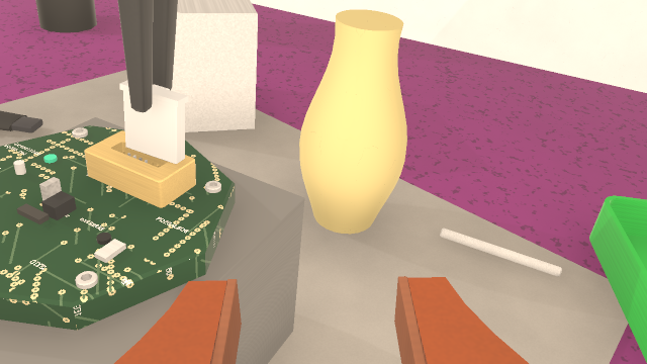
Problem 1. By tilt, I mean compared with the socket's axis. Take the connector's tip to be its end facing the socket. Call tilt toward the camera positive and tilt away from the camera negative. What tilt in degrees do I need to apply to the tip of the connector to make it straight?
-2°

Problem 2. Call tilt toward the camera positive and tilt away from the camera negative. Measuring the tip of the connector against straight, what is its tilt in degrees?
+2°

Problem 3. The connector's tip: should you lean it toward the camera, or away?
away

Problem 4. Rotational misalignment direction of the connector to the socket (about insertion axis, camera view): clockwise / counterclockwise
counterclockwise

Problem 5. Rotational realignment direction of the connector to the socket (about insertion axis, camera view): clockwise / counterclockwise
clockwise

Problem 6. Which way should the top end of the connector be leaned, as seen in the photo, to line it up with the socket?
Left

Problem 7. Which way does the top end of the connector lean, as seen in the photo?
Right

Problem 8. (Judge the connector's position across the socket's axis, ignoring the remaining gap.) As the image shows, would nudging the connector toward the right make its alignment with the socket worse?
Yes

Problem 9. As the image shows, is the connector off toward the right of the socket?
Yes

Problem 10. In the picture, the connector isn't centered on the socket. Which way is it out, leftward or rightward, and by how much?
Rightward, 4.9 mm

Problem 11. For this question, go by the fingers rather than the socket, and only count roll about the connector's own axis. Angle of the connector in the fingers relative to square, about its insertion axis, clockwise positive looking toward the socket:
+12°

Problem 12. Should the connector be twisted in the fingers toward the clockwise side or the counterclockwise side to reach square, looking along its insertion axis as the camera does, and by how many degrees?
the counterclockwise side, 12 degrees

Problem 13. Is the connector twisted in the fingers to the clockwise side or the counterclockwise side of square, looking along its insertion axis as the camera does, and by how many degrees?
the clockwise side, 12 degrees
